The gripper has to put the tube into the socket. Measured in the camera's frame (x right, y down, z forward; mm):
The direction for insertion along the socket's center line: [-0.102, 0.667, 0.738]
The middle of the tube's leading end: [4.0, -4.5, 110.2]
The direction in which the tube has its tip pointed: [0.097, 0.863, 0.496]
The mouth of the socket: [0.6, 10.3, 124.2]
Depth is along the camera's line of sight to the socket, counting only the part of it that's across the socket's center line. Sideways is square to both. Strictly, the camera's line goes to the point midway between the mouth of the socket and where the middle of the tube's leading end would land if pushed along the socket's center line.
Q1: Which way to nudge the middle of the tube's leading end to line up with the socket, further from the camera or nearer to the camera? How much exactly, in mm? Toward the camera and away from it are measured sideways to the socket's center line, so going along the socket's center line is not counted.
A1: Nearer, 1.8 mm

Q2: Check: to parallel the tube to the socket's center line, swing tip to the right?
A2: No

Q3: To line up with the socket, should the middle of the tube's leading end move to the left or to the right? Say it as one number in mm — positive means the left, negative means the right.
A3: 1.0

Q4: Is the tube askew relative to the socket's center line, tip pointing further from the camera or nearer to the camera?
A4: Nearer
